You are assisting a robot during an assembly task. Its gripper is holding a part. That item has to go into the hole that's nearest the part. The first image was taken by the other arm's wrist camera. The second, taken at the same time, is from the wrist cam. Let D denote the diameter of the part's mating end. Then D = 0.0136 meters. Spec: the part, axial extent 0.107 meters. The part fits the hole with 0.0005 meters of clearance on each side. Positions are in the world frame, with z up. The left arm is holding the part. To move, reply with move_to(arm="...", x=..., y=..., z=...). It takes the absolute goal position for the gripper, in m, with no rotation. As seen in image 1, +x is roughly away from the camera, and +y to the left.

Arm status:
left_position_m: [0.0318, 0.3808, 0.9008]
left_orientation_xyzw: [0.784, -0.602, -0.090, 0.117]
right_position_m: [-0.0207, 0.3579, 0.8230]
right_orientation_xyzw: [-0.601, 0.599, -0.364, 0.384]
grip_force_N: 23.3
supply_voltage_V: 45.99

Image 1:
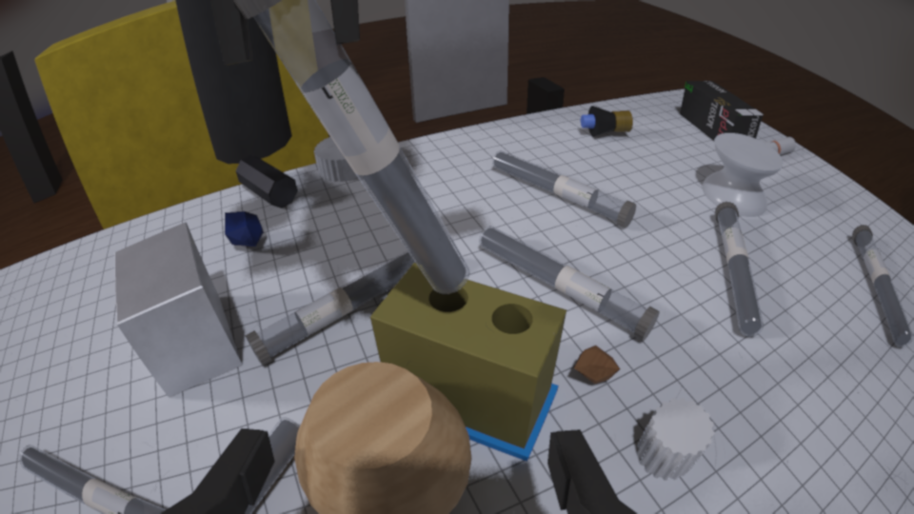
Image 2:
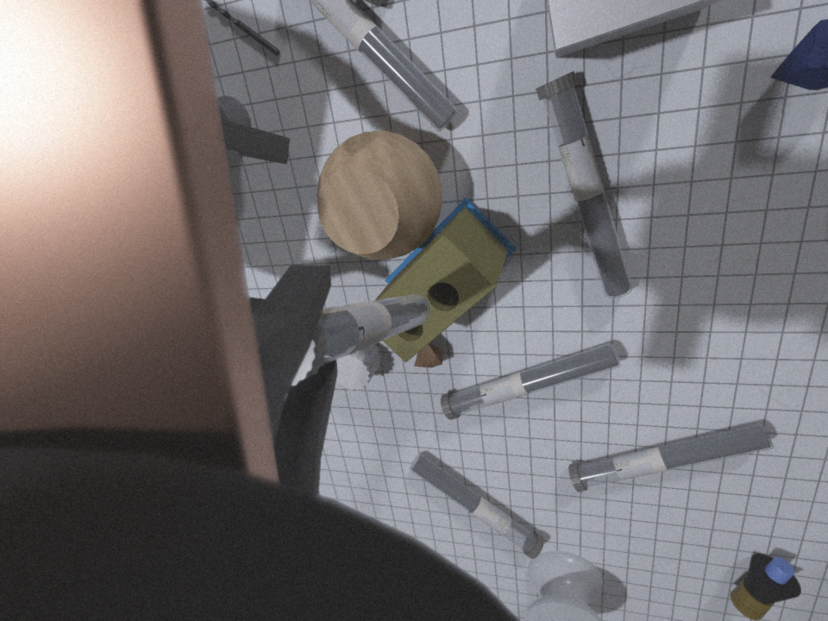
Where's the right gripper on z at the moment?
0.8230 m
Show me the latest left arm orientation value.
[0.784, -0.602, -0.090, 0.117]
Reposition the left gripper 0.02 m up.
move_to(arm="left", x=0.0318, y=0.3808, z=0.9208)
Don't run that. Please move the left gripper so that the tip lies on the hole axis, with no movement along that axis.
move_to(arm="left", x=0.0400, y=0.3825, z=0.9008)
